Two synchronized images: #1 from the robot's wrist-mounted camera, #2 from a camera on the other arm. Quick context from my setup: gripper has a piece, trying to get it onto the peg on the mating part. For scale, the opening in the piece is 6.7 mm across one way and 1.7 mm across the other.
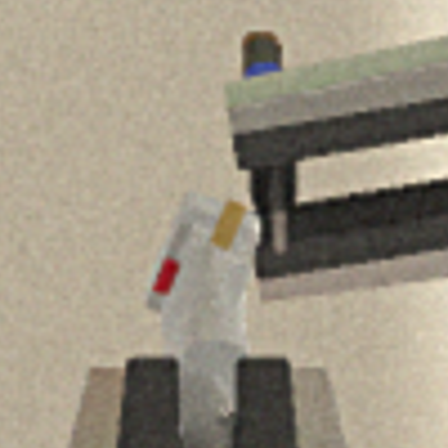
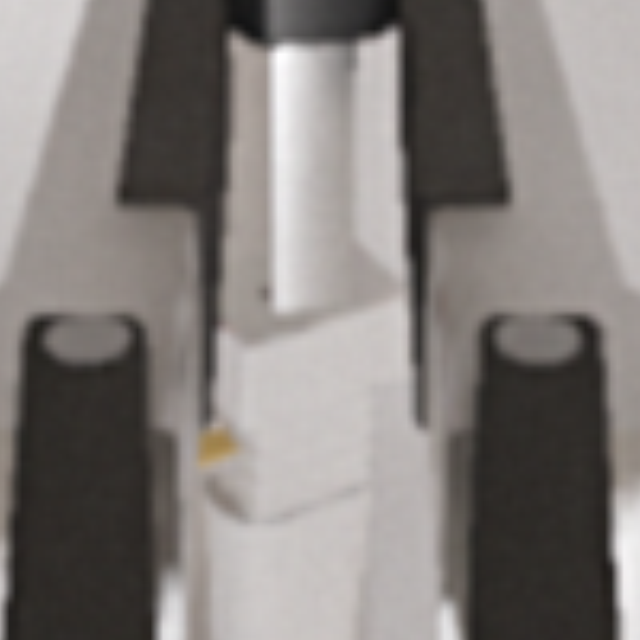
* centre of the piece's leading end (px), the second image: (296, 284)
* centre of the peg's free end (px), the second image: (313, 302)
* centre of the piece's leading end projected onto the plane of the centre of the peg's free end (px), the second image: (296, 220)
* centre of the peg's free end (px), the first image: (279, 232)
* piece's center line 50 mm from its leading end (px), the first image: (206, 394)
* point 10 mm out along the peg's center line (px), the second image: (313, 410)
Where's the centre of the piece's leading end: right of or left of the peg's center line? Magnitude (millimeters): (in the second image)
left, 1.4 mm
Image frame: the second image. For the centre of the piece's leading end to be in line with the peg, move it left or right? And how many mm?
right, 1.4 mm
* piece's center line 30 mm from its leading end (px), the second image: (285, 584)
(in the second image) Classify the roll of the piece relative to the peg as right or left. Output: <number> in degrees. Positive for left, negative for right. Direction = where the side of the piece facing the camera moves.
-22
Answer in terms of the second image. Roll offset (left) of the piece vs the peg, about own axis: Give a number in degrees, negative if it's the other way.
-22
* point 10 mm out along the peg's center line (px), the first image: (282, 257)
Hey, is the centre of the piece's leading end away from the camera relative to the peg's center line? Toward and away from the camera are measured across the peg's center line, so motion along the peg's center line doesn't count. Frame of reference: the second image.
yes
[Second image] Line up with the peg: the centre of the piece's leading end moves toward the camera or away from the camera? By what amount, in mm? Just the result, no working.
toward, 11.3 mm
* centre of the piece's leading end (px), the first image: (202, 250)
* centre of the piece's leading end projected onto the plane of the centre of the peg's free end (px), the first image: (202, 235)
